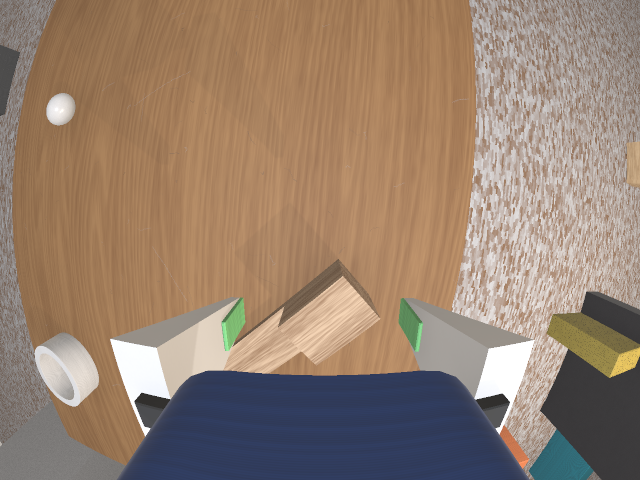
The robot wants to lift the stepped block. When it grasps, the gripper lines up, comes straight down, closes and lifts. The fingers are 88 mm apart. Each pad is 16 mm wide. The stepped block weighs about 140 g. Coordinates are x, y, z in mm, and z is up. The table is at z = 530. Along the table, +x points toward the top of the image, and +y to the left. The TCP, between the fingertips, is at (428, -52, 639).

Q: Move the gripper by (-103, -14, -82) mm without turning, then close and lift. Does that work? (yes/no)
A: no

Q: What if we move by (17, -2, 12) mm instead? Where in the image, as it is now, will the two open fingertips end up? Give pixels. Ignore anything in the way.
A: (240, 289) and (412, 289)

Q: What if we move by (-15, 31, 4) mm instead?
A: (196, 332) and (346, 339)

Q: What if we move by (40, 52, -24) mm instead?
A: (176, 235) and (308, 235)

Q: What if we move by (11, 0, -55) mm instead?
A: (261, 267) and (380, 267)
